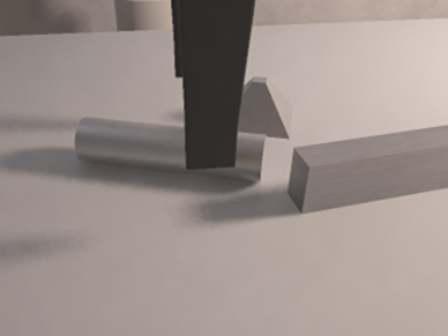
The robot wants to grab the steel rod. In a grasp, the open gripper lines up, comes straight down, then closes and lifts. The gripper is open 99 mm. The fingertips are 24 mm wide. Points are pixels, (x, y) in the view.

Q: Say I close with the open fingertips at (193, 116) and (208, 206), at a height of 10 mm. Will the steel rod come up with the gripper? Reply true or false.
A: true
